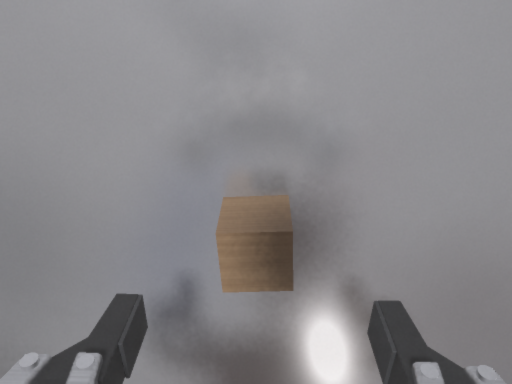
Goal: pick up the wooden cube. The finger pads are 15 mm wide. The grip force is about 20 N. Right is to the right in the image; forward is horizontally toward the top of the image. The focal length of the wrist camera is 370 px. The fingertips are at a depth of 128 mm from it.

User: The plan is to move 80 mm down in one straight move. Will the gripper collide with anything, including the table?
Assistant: Yes.

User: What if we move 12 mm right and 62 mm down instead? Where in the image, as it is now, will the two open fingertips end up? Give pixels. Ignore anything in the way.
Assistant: [206, 218] and [363, 221]

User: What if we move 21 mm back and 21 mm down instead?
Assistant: [166, 309] and [350, 314]

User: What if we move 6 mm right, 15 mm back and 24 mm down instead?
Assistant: [179, 294] and [363, 298]

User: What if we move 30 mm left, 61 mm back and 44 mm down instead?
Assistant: [129, 332] and [276, 336]
